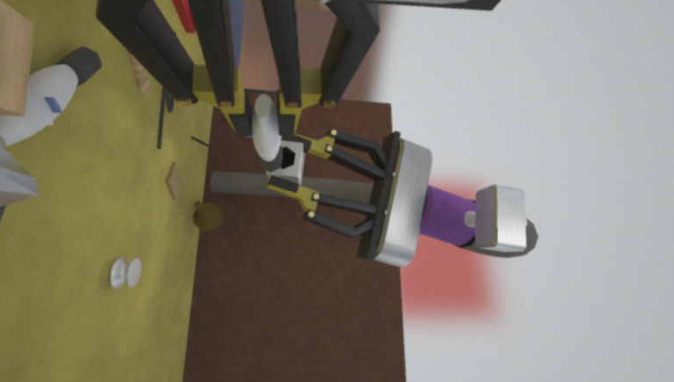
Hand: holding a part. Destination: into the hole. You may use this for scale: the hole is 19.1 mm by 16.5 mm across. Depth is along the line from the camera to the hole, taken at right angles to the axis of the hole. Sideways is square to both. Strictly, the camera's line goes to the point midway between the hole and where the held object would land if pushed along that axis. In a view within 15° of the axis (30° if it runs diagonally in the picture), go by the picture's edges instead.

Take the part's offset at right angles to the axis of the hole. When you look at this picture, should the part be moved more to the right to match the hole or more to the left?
right
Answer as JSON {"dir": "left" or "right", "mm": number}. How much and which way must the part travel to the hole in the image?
{"dir": "right", "mm": 10.4}
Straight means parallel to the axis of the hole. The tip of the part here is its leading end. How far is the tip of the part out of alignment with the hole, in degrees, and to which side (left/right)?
4 degrees, left
